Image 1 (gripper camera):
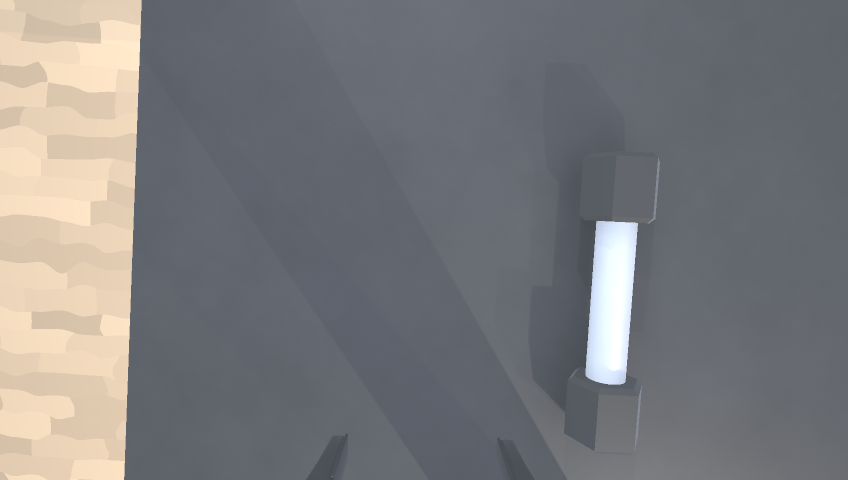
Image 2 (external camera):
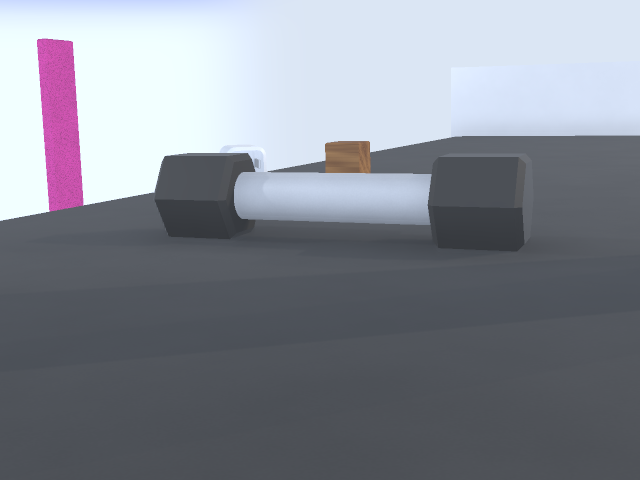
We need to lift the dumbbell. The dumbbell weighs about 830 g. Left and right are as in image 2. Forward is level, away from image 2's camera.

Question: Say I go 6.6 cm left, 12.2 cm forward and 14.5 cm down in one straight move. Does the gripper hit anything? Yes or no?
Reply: Yes
